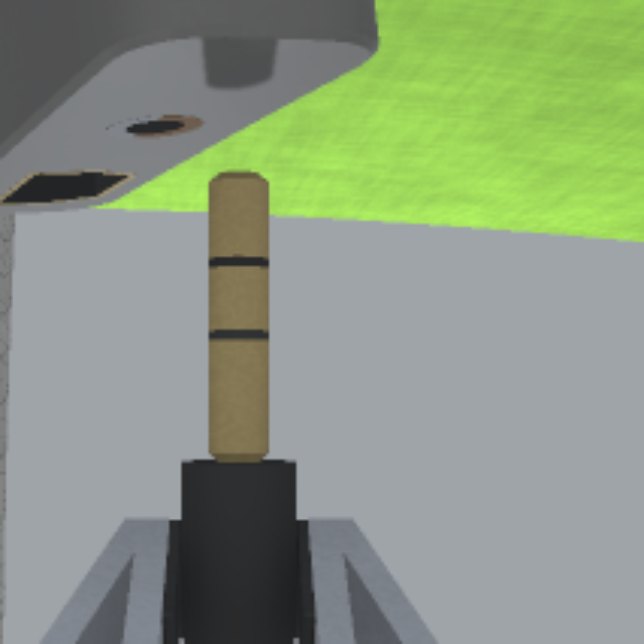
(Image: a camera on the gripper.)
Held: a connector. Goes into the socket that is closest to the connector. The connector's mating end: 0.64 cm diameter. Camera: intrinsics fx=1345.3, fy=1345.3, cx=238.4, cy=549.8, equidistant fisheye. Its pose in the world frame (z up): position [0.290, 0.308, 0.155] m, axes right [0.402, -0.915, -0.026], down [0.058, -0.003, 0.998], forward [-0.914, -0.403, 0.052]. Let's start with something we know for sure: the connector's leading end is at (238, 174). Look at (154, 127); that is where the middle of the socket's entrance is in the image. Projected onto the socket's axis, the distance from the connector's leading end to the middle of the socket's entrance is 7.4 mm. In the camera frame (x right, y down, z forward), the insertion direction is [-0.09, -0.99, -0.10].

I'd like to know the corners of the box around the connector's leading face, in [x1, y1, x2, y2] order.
[217, 170, 260, 178]
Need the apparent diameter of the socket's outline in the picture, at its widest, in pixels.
61 px
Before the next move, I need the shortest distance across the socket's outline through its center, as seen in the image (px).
13 px
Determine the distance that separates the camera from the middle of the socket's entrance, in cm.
15.0 cm
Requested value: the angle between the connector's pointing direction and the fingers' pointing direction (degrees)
64°
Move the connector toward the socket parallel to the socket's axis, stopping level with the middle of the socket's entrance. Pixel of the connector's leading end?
(232, 106)
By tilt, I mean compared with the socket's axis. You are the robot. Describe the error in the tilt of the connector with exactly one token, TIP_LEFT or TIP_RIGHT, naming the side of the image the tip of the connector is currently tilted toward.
TIP_RIGHT
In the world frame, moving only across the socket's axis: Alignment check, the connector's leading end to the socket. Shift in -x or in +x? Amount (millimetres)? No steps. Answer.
-x, 9.5 mm
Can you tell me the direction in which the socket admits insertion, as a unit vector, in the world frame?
[0.00, 0.13, -0.99]
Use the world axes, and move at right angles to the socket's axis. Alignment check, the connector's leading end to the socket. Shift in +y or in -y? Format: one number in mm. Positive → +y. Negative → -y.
5.1
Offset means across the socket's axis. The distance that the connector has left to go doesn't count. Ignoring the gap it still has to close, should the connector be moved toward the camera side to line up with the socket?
No
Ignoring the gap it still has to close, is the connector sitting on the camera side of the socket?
Yes
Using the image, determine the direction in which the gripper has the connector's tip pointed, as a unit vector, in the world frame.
[0.04, 0.05, -1.00]
